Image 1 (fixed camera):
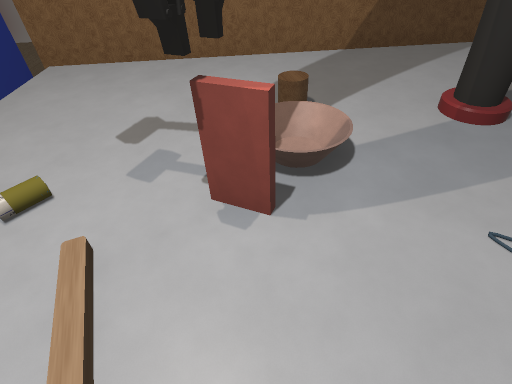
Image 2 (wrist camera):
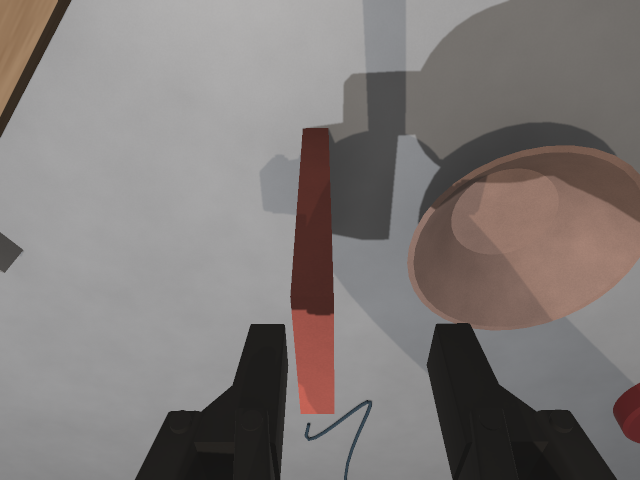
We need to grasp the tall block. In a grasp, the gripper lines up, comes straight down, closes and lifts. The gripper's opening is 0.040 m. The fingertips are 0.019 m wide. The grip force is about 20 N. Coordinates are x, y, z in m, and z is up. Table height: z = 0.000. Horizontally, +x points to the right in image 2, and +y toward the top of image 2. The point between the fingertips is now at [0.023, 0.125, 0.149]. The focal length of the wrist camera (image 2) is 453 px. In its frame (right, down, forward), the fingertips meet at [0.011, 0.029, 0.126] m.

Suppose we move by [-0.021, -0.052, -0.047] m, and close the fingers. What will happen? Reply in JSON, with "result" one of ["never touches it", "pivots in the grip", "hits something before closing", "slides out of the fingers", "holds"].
{"result": "holds"}

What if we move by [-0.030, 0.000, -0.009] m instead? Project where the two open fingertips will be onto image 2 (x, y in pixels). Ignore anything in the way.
[185, 320] and [320, 319]

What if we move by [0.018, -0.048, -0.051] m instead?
[340, 323] and [432, 322]

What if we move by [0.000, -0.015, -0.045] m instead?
[296, 275] and [402, 274]

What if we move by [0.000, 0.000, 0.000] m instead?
[286, 346] and [430, 345]
